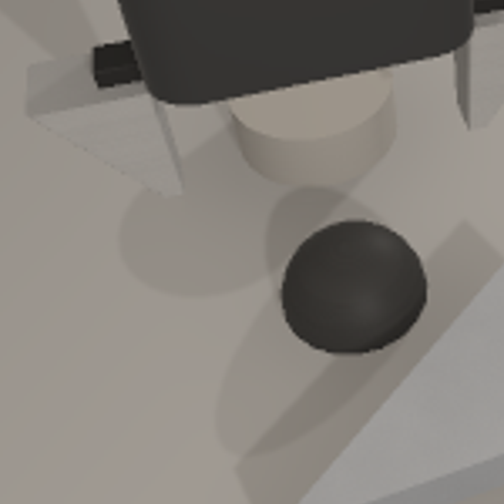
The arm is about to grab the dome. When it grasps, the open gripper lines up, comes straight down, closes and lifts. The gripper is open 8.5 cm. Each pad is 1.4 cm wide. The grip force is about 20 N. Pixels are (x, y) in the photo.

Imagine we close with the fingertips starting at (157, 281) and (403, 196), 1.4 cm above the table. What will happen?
A finger catches its edge, and pushes it aside.
